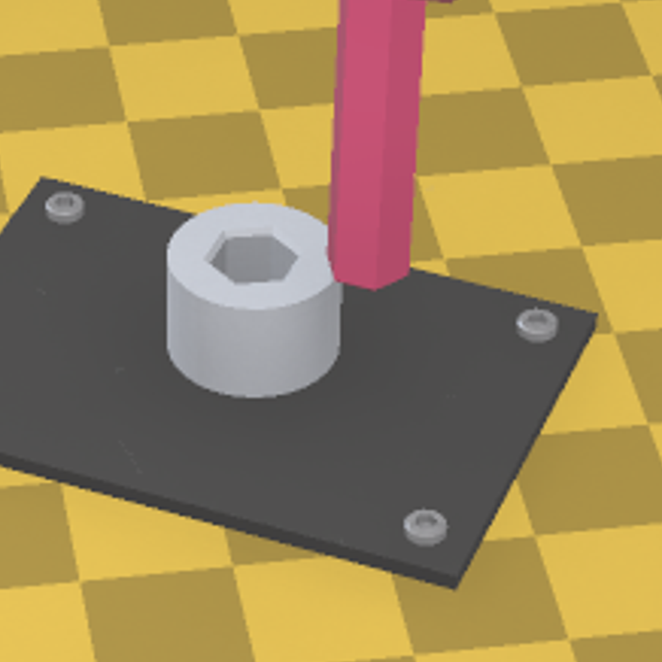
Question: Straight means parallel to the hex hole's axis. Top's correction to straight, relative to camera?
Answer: 3° toward the camera.
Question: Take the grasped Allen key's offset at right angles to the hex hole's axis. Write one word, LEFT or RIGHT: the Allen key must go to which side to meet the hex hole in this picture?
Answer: LEFT
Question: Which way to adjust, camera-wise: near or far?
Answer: Far.
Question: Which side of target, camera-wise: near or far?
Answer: Near.
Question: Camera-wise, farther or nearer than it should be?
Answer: Nearer
